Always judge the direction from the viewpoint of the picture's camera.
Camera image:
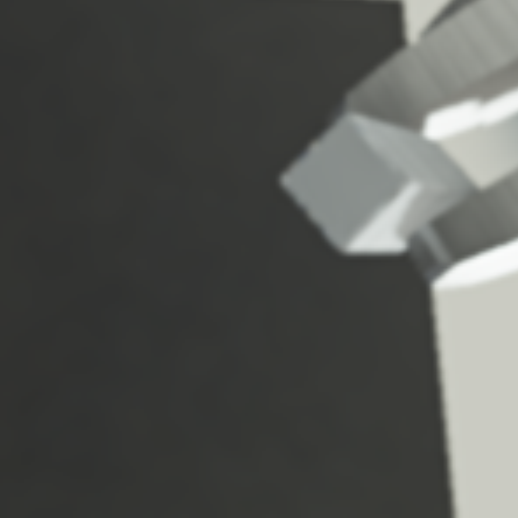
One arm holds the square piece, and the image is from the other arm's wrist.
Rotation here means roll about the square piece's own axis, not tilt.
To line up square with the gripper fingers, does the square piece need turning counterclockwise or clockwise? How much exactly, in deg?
Clockwise, 10°
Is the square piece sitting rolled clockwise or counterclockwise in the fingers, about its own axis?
Counterclockwise
